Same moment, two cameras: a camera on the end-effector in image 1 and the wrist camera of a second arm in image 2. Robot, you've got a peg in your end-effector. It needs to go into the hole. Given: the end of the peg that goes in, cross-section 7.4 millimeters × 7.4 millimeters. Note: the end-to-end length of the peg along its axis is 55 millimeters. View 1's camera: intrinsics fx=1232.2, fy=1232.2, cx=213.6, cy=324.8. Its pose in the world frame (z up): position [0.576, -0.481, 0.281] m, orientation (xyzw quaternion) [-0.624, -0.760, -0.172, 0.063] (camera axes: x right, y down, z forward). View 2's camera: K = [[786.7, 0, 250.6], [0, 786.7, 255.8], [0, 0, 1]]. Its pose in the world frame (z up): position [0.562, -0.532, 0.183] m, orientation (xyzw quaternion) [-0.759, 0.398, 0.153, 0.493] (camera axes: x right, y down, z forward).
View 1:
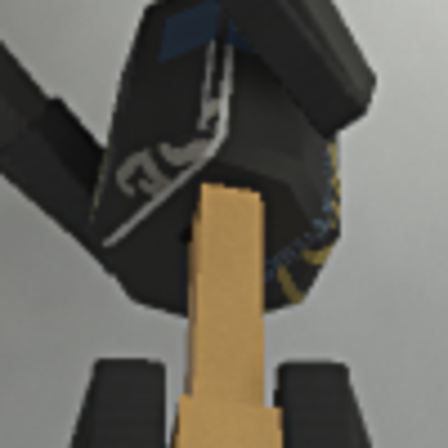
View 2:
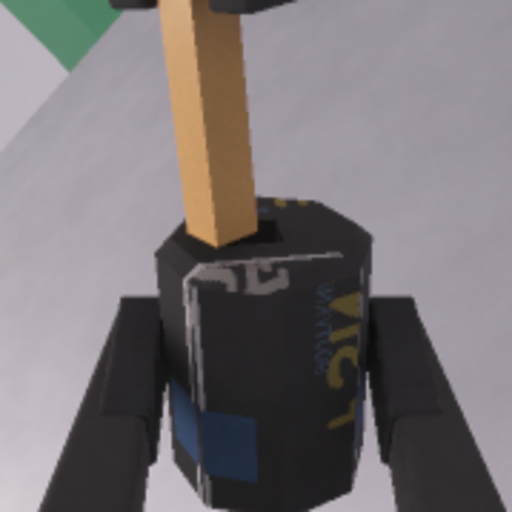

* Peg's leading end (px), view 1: (225, 212)
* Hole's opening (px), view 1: (220, 237)
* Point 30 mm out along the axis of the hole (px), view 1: (204, 406)
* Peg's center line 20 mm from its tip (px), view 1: (224, 316)
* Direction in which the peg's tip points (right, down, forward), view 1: [0.02, -0.66, 0.75]
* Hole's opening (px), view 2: (252, 232)
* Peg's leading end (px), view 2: (222, 231)
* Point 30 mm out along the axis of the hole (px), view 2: (246, 28)
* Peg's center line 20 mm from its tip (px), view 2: (208, 96)
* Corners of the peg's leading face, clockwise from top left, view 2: (187, 232), (227, 217), (258, 230), (217, 247)
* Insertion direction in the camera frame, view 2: [0.03, 0.90, 0.44]
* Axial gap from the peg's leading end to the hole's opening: 1.8 mm
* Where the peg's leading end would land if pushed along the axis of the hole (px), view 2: (223, 243)
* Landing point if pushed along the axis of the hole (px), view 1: (226, 203)
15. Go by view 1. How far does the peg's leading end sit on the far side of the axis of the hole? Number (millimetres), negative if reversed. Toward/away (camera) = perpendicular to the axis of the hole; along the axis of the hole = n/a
-5.7
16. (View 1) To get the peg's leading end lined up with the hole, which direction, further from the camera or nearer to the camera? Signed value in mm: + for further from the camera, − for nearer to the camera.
5.7
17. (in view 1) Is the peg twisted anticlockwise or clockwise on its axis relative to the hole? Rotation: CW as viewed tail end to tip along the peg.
Anticlockwise
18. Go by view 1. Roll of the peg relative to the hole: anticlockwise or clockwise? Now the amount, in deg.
32° anticlockwise
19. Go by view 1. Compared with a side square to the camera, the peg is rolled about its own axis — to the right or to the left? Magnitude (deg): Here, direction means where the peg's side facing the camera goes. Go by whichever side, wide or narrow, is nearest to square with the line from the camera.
10° right
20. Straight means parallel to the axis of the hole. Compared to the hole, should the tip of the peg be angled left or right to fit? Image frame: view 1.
Right.
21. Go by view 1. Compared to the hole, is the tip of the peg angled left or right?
Left.
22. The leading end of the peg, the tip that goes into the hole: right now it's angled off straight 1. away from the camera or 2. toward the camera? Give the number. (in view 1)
1
